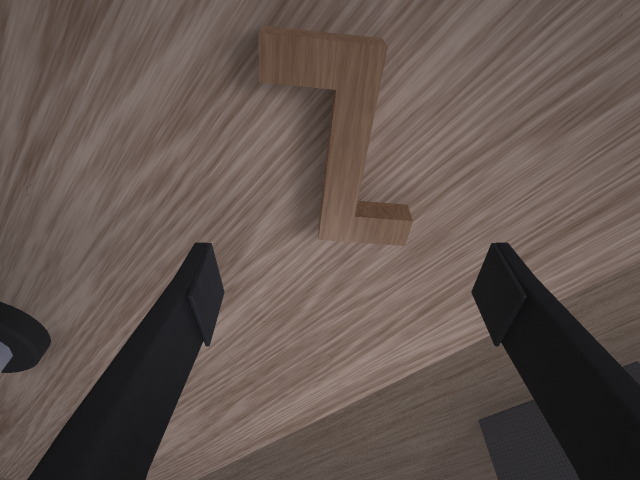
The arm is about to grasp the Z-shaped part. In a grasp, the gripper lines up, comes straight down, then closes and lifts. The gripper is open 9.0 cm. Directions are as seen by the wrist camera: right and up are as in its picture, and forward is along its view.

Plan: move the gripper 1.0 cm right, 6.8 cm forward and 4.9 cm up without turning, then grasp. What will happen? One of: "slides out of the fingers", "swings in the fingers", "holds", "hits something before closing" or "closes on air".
closes on air

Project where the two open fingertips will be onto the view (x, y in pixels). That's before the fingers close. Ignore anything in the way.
(273, 166) and (440, 166)

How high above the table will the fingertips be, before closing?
2.3 cm
